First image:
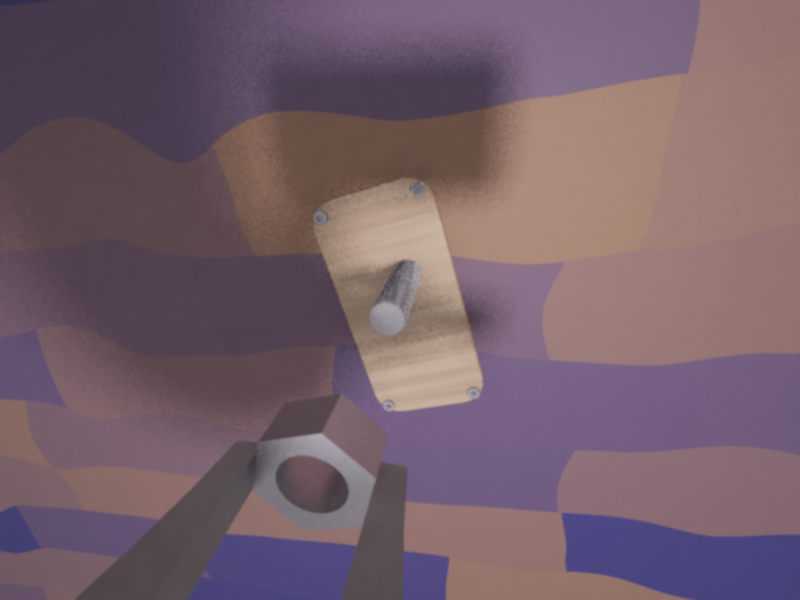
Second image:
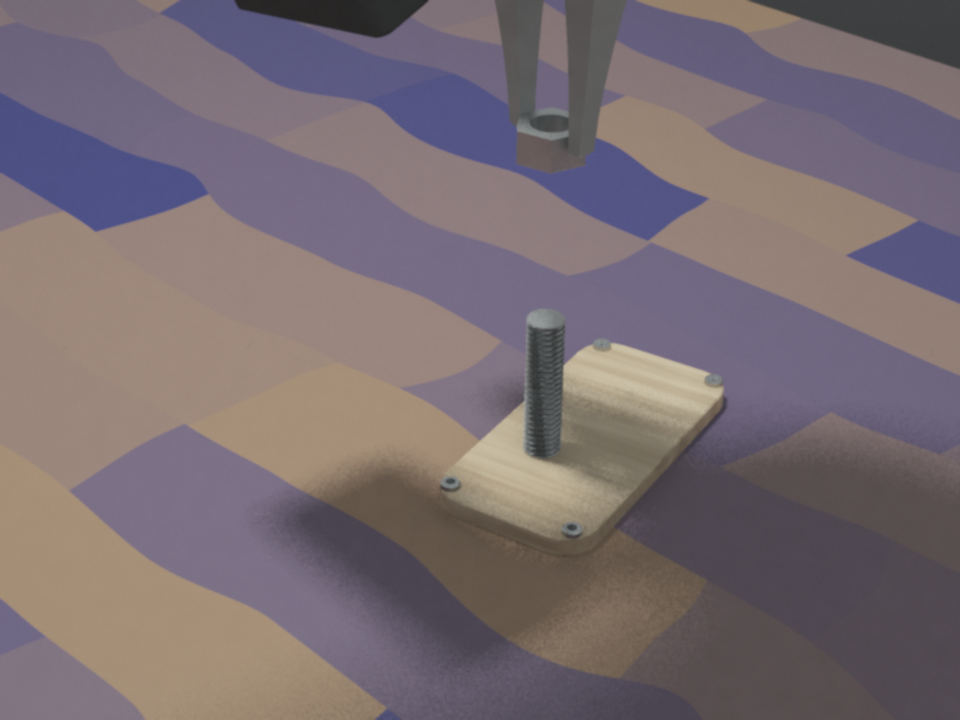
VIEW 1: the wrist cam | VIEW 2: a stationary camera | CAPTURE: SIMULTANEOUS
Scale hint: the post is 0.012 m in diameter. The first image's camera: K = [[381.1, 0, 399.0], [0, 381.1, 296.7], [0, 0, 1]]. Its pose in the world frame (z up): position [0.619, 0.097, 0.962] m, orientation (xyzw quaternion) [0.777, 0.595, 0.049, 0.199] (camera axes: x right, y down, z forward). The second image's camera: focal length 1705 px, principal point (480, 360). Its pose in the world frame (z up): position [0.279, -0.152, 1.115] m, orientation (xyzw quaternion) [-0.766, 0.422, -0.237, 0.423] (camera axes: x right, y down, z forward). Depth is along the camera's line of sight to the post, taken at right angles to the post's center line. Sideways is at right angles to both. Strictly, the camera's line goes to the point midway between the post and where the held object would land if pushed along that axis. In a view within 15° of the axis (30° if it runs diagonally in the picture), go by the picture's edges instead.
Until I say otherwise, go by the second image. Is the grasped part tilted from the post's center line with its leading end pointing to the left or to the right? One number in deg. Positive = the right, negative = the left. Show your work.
Leading end at (550, 156)
10 mm back along its center line: (551, 124)
If it were straight, that would be at (551, 124)
The difference has a component of 0.0 px to the right
At about 3.6 px/mm, that's 0.0 / 3.6 = 0.0 mm
Its tail end leans asin(0.0 / 10) = 0° that way
So: 0
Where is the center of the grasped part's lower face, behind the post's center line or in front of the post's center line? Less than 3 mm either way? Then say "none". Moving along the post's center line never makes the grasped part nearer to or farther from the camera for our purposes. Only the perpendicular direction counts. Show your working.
The second image: leading end at (550, 156), post at (546, 317)
The first image: leading end at (332, 440), post at (386, 319)
Let g be the gap along the axis, d the offset away from the second image's camera, and s the offset to the right in the second image
s ≈ -0.1 mm
In the second image it looks 45.3 mm out along the axis: 0.86 g + 0.51 d = 45.3
In the first image it looks 0.0 mm across the axis (right is positive): 0.93 d - 0.36 s = 0.0
Solving: g = 52.7 mm, d = 0.0 mm
So: none
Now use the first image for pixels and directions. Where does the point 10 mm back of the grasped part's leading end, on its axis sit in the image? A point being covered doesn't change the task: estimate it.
(312, 484)
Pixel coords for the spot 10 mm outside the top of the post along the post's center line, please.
(380, 334)
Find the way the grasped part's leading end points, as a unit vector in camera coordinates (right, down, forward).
[0.16, -0.37, 0.92]
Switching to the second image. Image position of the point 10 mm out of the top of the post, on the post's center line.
(547, 288)
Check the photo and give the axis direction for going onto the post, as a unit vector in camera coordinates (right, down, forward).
[-0.01, 0.85, 0.53]
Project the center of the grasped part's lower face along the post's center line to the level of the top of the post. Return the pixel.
(545, 317)
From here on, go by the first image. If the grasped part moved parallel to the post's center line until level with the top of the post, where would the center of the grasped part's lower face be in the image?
(386, 319)
